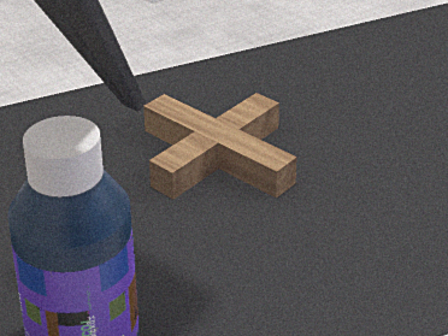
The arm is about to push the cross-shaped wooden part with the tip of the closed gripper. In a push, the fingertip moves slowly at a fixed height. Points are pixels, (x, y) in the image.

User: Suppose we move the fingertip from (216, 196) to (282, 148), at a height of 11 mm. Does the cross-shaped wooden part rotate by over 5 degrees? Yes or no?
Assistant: Yes
